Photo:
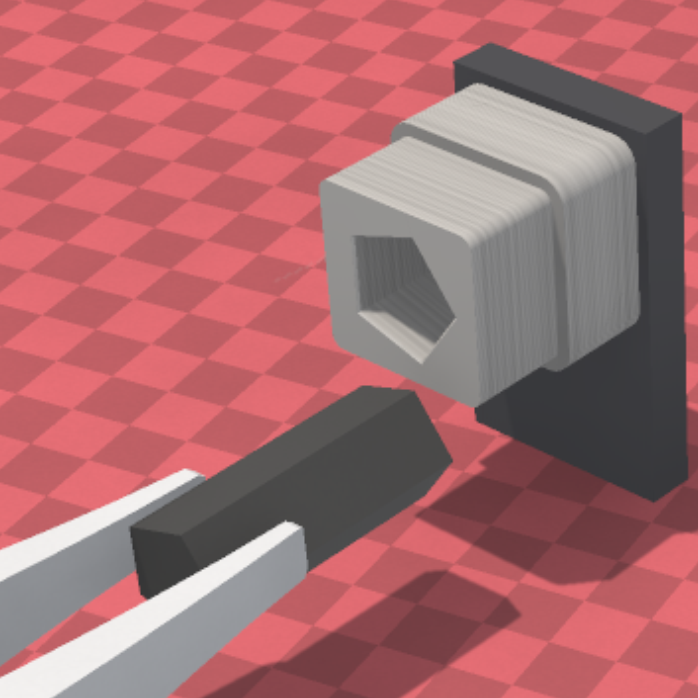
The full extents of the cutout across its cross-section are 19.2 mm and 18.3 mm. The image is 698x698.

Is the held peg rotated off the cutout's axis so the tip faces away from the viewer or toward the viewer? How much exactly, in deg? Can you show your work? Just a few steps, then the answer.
Tip at (404, 436)
30 mm back along its center line: (240, 540)
If it were straight, that would be at (243, 537)
The difference has a component of 3.8 px away from the viewer
At about 4.15 px/mm, that's 3.8 / 4.15 = 0.9 mm
Its tail end leans asin(0.9 / 30) = 2° that way, so its tip points toward the viewer
Answer: Toward, 2 degrees
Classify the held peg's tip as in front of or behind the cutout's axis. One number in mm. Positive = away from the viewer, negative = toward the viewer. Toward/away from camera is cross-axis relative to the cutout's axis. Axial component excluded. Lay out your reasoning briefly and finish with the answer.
Tip at (404, 436), cutout at (399, 294)
Gap along the axis ≈ 7.1 mm
Pushed straight in, it lands at (440, 414)
Its miss has a component of 27.8 px away from the viewer
Scale that way ≈ 4.37 px/mm
Offset = 27.8 / 4.37 = 6.4 mm
Answer: 6.4
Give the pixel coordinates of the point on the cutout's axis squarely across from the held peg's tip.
(362, 315)
